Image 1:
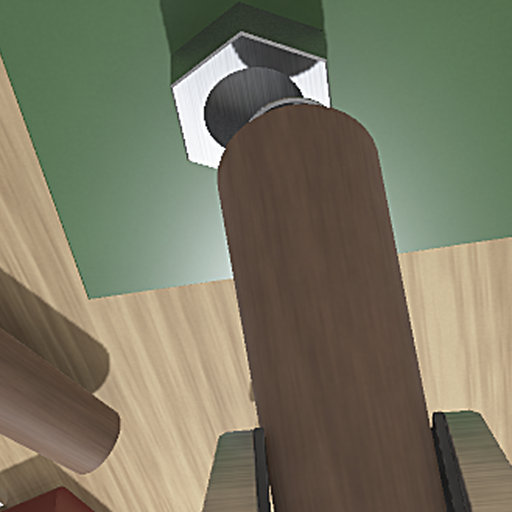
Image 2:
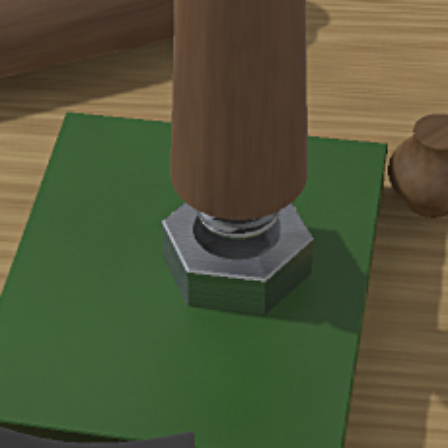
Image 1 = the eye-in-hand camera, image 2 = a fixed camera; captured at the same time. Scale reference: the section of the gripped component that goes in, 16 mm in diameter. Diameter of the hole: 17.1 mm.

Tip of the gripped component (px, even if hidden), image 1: (291, 137)
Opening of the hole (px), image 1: (254, 113)
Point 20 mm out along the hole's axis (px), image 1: (261, 186)
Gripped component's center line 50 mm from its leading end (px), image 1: (332, 364)
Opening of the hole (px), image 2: (237, 228)
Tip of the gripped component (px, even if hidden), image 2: (238, 210)
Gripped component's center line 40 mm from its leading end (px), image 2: (239, 40)
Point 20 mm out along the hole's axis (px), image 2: (238, 149)
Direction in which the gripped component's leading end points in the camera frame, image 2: [0.07, 0.64, 0.76]
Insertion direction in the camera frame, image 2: [0.06, 0.67, 0.74]
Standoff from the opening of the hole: 10 mm
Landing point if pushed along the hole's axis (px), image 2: (238, 249)
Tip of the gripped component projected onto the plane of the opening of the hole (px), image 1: (286, 102)
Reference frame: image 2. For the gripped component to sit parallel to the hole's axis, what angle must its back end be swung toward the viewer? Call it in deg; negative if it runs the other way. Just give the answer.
-2
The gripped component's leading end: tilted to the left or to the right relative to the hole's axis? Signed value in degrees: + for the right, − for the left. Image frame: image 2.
0
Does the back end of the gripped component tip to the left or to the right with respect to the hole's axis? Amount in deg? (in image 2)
0°
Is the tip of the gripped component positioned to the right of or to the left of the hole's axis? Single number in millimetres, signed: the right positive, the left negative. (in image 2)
0
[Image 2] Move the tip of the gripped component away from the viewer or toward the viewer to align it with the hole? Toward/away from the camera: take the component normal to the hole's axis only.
Away
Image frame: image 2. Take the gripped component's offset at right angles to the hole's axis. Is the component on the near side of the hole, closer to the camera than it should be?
Yes
